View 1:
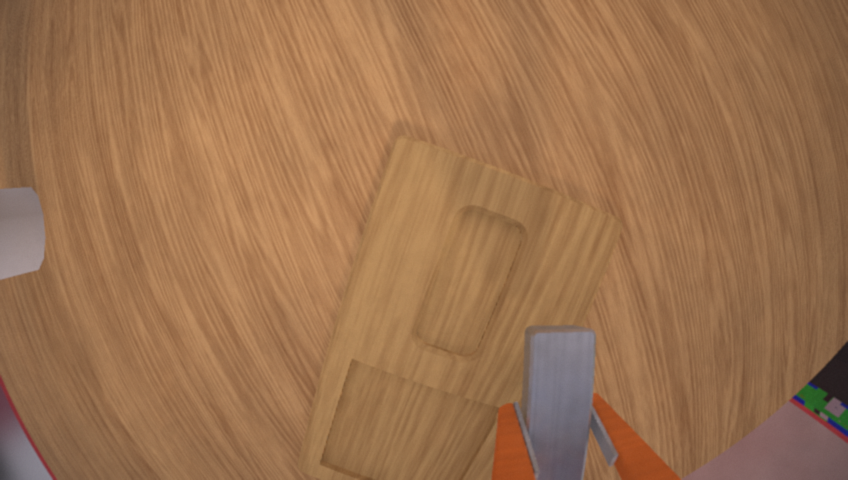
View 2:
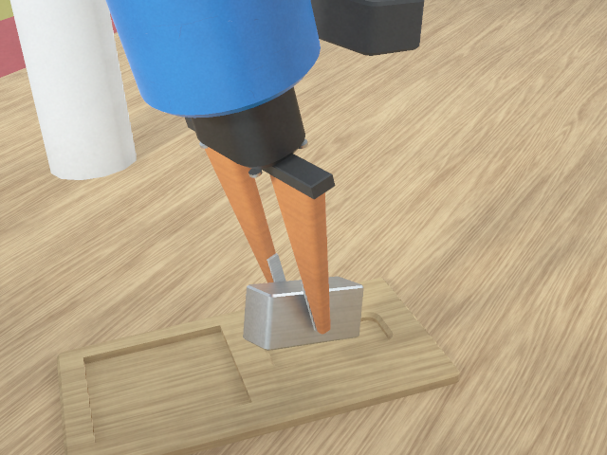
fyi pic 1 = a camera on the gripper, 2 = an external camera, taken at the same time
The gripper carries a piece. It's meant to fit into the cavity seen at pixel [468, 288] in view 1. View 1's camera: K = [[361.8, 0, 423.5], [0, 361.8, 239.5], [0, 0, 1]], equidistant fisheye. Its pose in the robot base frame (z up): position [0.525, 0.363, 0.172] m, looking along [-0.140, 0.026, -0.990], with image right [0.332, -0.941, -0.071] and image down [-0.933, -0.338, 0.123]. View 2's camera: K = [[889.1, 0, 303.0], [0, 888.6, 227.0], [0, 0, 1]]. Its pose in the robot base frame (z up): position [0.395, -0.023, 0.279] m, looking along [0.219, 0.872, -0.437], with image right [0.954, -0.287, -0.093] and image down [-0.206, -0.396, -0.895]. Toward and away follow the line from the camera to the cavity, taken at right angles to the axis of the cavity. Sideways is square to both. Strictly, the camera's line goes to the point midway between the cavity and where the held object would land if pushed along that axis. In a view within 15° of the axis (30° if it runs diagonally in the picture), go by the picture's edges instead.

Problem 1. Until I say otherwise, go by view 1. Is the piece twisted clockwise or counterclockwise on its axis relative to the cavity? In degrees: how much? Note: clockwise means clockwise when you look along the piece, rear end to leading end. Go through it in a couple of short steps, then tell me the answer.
Across its leading end, its midline runs from (524, 397) to (573, 396)
Matched to the cavity, that would run from (526, 388) to (570, 404)
So it's rolled about 20° counterclockwise
Answer: counterclockwise, 20 deg
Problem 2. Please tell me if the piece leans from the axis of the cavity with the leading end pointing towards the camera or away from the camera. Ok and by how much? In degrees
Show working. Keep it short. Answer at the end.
If it were straight, the piece would be seen about 35° from end-on
It's seen about 17° from end-on
Its rear end leans 35 - 17 = 18° towards the camera, so its leading end points away from the camera
Answer: away, 18 deg
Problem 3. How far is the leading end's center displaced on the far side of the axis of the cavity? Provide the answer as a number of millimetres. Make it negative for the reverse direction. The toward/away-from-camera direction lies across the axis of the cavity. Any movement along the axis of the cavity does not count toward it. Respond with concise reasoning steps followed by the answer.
View 1: leading end at (548, 396), cavity at (468, 288)
View 2: leading end at (302, 338), cavity at (327, 338)
Let g be the gap along the axis, d the offset away from view 1's camera, and s the offset to the right in view 1
s ≈ 13.8 mm
In view 1 it looks 44.9 mm out along the axis: 0.26 g + 0.95 d - 0.18 s = 44.9
In view 2 it looks 1.1 mm out along the axis: 0.84 g - 0.46 d - 0.3 s = 1.1
Solving: g = 29.2 mm, d = 41.9 mm
Answer: 41.9
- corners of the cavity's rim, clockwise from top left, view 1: (462, 205), (527, 229), (473, 362), (412, 341)
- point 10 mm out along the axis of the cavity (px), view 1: (470, 295)
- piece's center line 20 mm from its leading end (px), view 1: (557, 412)
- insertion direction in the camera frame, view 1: [0.07, -0.12, 0.99]
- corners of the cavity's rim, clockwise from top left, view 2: (263, 338), (373, 311), (392, 338), (277, 367)
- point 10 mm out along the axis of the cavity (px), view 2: (325, 321)
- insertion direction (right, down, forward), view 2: [0.09, 0.89, 0.44]
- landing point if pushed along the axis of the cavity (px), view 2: (308, 391)
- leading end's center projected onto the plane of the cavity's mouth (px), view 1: (532, 362)
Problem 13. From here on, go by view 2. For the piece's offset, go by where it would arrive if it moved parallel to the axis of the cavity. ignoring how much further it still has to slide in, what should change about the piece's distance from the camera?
make it farther
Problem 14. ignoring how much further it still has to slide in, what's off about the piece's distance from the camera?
it's too close
